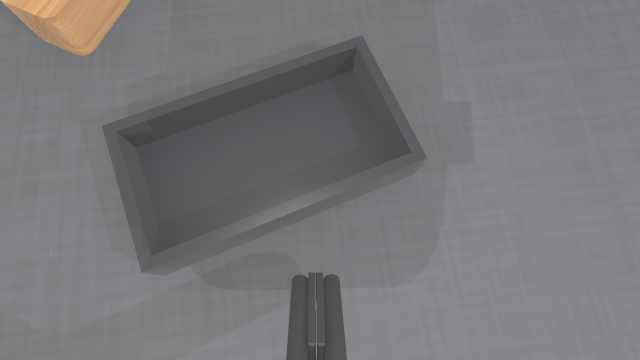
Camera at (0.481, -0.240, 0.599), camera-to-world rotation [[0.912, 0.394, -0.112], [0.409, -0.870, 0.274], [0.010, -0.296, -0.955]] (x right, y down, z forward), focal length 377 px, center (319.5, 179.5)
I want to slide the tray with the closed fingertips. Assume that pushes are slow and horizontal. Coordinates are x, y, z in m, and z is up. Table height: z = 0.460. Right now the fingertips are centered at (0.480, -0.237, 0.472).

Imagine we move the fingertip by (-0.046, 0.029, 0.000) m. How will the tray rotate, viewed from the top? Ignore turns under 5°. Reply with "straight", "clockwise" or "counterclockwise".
clockwise

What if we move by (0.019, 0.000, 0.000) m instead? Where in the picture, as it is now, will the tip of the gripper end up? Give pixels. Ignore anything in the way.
(369, 312)
